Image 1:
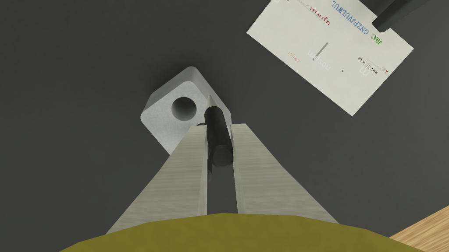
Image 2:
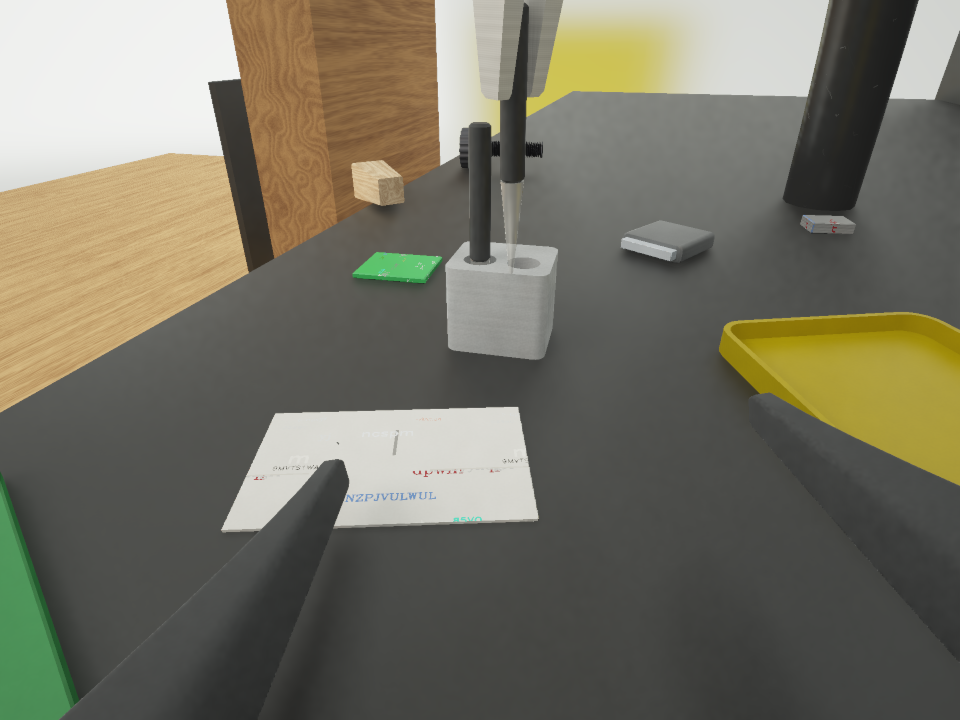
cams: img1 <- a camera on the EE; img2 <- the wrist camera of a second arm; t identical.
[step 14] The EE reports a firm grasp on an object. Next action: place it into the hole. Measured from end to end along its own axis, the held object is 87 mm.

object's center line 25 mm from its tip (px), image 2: x=511, y=208
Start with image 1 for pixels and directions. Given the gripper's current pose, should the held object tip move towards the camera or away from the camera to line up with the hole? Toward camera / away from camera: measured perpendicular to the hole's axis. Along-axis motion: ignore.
away
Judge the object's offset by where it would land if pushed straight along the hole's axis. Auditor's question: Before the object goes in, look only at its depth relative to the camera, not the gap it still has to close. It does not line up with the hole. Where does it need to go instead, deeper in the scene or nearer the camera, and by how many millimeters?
Deeper in the scene, 9.1 mm
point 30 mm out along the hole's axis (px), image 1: x=179, y=128
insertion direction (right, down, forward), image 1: [-0.03, -0.34, 0.94]
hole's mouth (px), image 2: x=523, y=263
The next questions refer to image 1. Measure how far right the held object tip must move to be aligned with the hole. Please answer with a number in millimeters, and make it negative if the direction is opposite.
-12.8
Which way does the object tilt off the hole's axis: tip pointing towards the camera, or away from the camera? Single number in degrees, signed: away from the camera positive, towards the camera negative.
3
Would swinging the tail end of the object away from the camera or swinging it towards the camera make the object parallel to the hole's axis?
away
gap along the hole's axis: 1.4 mm
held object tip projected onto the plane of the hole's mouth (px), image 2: x=510, y=276
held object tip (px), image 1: x=209, y=96
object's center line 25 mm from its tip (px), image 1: x=212, y=108
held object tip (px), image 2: x=510, y=272
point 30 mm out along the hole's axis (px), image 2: x=526, y=187
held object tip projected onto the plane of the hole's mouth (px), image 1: x=209, y=95
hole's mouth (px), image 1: x=184, y=109
